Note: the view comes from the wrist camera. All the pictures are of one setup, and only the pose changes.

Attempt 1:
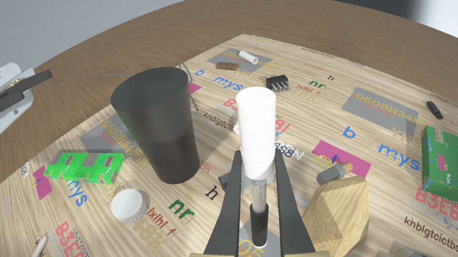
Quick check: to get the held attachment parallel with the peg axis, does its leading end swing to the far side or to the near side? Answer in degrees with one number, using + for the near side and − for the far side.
0
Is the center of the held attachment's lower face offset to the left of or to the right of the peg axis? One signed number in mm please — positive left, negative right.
0.0
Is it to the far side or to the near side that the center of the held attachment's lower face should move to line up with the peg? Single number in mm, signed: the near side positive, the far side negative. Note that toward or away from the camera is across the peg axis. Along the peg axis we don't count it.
0.0

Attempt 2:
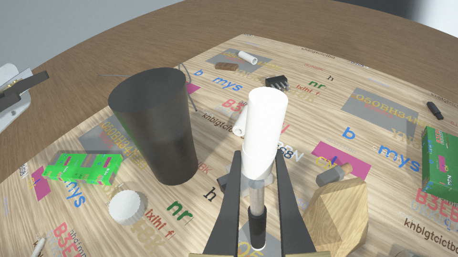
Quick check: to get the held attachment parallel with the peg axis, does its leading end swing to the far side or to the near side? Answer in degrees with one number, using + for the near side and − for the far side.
0
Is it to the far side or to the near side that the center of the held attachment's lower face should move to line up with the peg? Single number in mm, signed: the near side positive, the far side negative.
2.5

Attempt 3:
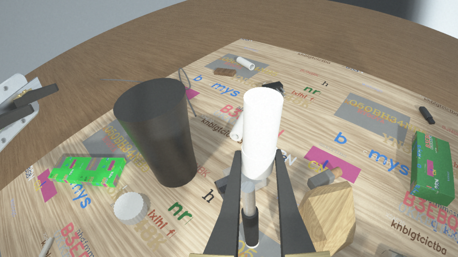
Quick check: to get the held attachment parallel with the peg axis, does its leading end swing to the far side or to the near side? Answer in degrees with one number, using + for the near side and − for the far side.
1
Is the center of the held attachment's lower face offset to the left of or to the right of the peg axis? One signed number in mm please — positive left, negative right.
-6.1
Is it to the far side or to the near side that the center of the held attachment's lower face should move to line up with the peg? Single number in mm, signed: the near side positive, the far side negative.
-6.2

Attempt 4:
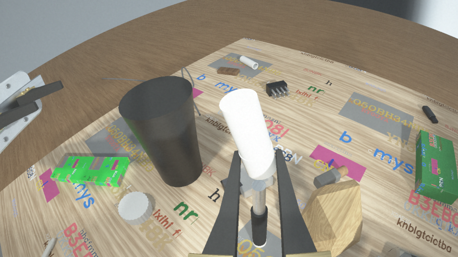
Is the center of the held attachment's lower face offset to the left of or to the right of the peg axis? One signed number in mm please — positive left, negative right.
-2.0
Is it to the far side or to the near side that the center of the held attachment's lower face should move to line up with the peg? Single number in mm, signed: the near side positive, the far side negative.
-5.9

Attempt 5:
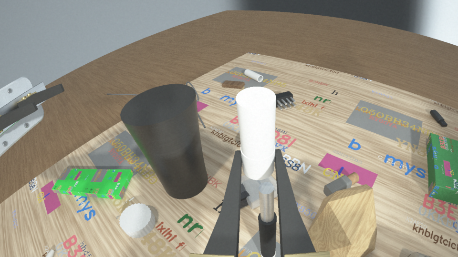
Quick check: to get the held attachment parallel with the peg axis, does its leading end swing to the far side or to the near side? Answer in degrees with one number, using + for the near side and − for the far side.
5
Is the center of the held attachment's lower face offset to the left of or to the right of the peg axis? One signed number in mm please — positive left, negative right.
3.7
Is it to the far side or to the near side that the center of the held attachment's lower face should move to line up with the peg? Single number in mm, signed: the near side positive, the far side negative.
0.3
